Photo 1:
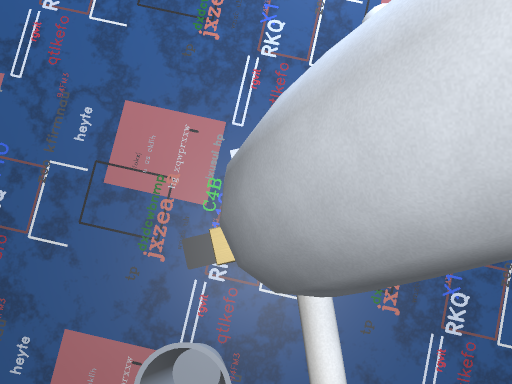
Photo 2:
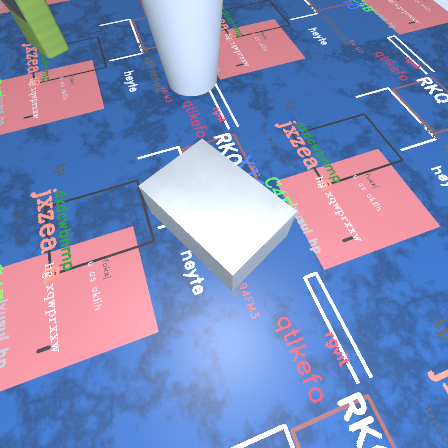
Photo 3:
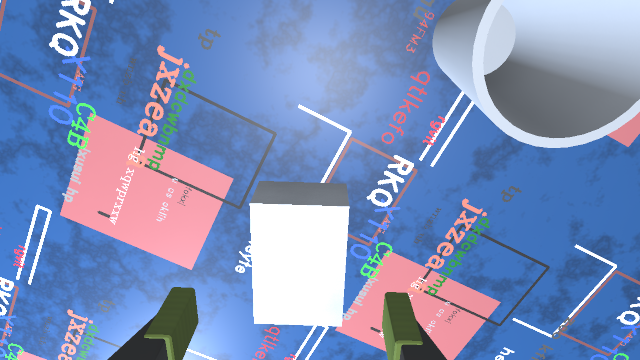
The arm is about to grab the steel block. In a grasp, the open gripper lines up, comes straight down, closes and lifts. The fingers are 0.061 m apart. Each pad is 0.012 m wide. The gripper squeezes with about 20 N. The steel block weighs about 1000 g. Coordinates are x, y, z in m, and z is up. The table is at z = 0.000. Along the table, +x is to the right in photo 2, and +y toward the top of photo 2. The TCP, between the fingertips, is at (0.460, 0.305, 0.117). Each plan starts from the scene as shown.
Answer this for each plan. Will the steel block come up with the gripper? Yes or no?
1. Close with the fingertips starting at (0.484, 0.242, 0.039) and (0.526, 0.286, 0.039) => No
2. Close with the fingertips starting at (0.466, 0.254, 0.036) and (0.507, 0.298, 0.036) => No
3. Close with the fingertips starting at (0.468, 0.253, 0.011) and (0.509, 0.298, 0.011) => Yes
